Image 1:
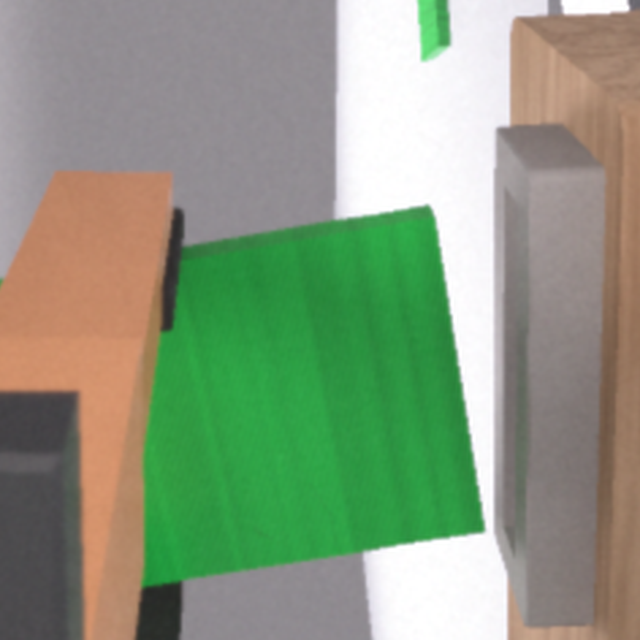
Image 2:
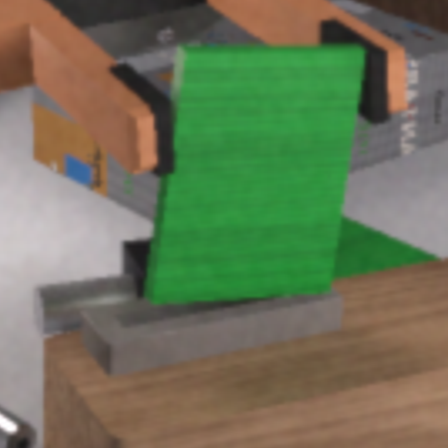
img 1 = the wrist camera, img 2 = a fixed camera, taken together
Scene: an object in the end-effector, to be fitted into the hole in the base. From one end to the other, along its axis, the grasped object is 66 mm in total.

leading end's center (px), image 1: [459, 371]
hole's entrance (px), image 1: [509, 375]
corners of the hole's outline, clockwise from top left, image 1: [504, 184], [517, 204], [515, 560], [502, 526]
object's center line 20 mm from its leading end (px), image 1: [323, 393]
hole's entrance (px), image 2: [213, 303]
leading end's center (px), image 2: [238, 294]
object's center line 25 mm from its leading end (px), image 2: [251, 202]
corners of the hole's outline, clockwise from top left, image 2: [113, 315], [298, 279], [311, 291], [123, 328]
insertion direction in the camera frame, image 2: [-0.01, 0.97, 0.23]
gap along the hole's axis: 5 mm
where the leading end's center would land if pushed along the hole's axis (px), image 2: [238, 313]
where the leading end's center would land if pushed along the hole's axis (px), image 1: [496, 369]
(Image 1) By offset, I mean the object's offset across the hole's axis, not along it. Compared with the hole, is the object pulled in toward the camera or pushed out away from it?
Pushed out
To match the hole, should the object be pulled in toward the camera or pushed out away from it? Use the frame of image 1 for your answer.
Pulled in
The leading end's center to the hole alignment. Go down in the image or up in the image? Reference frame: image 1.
down
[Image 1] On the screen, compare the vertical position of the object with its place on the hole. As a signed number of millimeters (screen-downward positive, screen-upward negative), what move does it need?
+1 mm
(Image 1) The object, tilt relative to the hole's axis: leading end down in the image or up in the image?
up
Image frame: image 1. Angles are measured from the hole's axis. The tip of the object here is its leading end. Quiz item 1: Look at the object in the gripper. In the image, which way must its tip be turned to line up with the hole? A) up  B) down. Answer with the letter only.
B
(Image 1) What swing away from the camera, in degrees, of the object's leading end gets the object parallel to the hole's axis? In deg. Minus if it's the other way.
4
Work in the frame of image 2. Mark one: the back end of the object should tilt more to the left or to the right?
left
